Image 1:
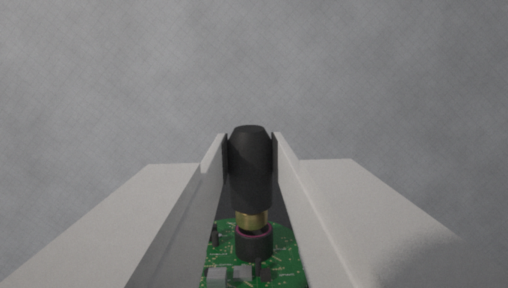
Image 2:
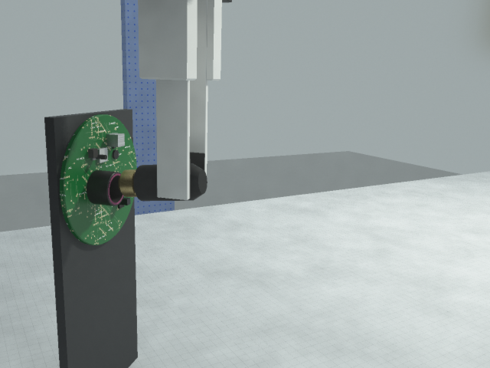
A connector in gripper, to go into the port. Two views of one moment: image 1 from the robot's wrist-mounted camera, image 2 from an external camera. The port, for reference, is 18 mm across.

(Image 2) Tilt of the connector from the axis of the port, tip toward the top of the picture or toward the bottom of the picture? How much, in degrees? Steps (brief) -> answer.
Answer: Tip at (123, 183)
50 mm back along its center line: (195, 181)
If it were straight, that would be at (195, 190)
The difference has a component of 8.6 px toward the top of the picture
At about 1.62 px/mm, that's 8.6 / 1.62 = 5.3 mm
Its back end leans asin(5.3 / 50) = 6° that way, so its tip points toward the bottom of the picture
Final answer: down, 6 degrees
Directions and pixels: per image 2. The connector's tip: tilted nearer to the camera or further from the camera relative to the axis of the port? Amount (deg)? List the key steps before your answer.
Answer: If it were straight, the connector would be seen about 60° from end-on
It's seen about 59° from end-on
Its back end leans 60 - 59 = 1° nearer to the camera, so its tip points further from the camera
Final answer: further, 1 degree
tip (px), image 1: (251, 224)
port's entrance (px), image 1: (253, 227)
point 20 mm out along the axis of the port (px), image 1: (252, 194)
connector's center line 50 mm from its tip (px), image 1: (249, 138)
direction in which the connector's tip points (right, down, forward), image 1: [0.02, 0.95, 0.32]
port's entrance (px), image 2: (116, 189)
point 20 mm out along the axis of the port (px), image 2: (144, 191)
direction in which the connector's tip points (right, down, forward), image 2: [-0.96, 0.02, 0.28]
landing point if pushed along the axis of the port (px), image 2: (117, 182)
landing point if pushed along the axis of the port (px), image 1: (252, 231)
